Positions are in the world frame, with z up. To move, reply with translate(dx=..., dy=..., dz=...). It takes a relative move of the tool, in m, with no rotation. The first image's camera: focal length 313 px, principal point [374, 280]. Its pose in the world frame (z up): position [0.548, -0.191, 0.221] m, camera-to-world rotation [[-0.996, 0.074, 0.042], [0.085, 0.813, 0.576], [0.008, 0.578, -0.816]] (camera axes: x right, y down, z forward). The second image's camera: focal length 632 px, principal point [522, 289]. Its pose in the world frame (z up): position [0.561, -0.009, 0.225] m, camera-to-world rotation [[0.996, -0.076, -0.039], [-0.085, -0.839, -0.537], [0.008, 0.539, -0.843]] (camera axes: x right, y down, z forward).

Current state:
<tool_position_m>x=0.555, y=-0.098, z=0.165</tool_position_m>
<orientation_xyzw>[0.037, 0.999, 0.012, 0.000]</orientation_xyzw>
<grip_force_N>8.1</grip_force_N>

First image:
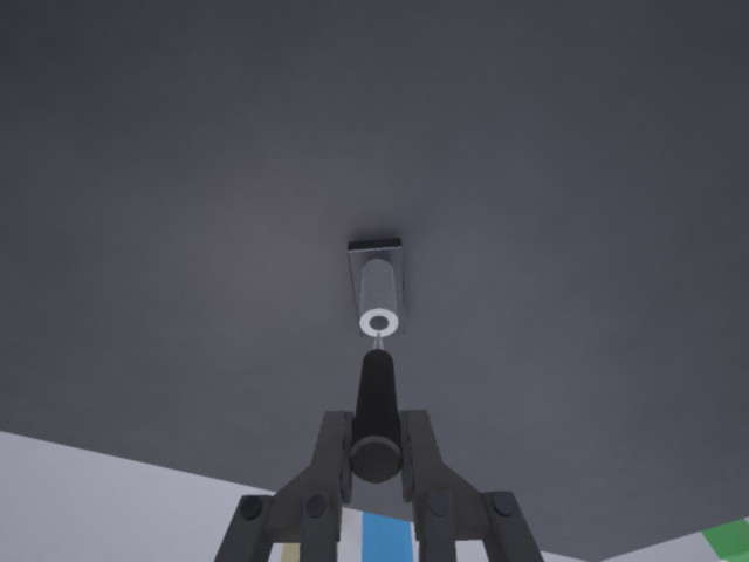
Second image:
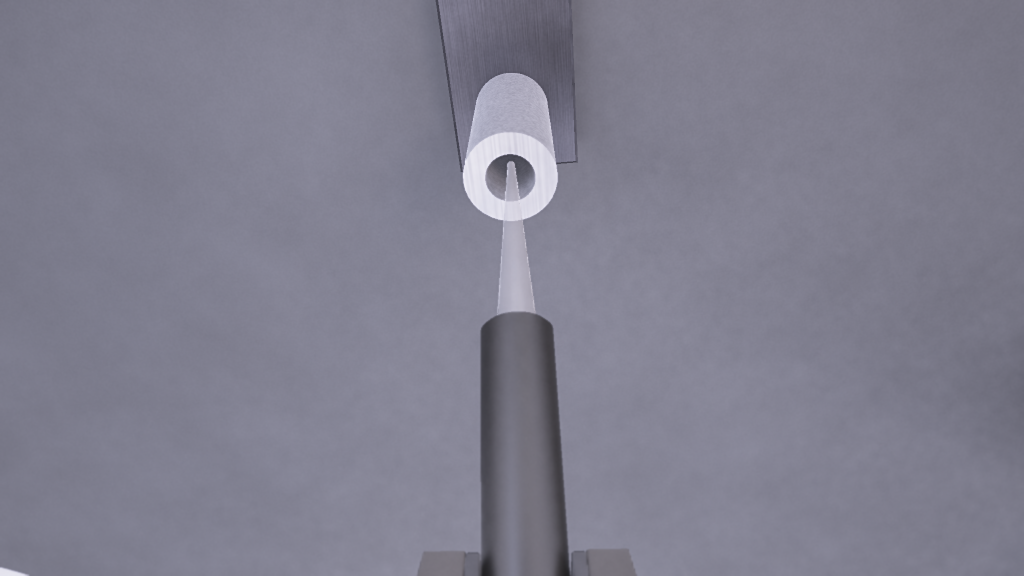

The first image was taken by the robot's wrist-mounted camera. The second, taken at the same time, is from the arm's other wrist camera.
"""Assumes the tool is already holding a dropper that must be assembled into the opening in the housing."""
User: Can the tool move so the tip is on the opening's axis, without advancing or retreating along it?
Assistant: translate(dx=-0.001, dy=-0.005, dz=0.000)
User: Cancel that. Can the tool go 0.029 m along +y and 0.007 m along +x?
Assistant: translate(dx=0.007, dy=0.029, dz=0.000)
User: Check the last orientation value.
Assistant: [0.037, 0.999, 0.012, 0.000]
